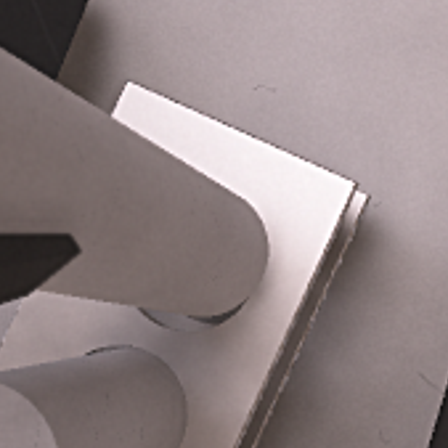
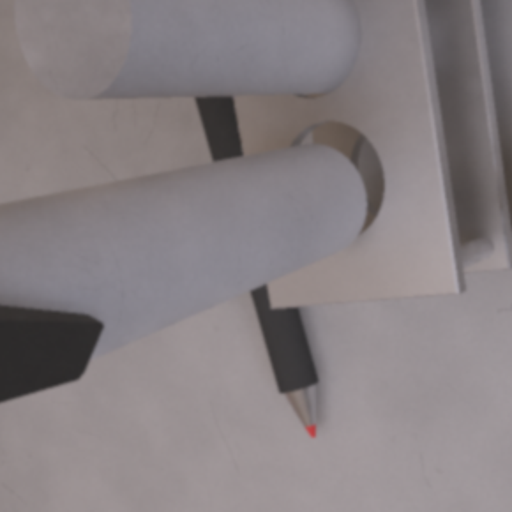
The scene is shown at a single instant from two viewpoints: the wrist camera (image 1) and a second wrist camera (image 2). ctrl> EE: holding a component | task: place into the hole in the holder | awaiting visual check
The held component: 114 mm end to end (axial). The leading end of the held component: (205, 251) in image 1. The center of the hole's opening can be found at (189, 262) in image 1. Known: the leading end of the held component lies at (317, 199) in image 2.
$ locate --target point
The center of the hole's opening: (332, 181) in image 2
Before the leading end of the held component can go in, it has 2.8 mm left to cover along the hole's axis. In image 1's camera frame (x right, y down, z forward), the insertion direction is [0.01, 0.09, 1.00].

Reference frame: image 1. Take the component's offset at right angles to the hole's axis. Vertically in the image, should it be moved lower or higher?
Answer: Lower
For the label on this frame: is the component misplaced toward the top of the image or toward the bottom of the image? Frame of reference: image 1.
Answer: Top
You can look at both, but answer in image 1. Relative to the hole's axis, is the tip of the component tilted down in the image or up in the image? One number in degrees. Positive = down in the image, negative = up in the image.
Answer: 4
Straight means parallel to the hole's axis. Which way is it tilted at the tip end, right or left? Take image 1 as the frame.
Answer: right
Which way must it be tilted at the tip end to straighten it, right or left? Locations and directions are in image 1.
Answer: left
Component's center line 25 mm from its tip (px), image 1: (161, 235)
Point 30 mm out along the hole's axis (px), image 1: (143, 258)
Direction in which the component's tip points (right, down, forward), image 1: [0.06, 0.16, 0.99]
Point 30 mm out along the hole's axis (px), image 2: (244, 197)
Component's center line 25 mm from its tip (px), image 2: (254, 219)
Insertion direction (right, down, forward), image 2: [0.47, -0.22, 0.86]
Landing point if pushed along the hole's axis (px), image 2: (325, 198)
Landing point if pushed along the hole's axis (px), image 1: (209, 252)
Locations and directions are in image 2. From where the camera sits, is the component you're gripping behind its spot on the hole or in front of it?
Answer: Behind
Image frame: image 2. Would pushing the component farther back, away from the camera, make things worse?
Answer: Yes
